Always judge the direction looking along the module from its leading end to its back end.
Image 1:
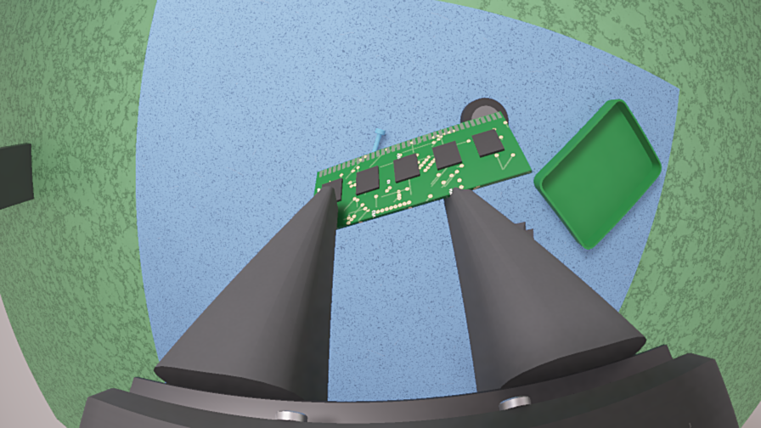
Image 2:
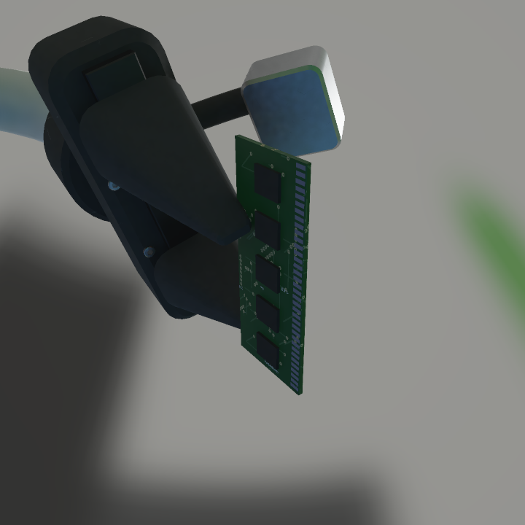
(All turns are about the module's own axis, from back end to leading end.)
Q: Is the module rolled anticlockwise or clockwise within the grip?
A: clockwise
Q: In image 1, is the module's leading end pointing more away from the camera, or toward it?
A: away
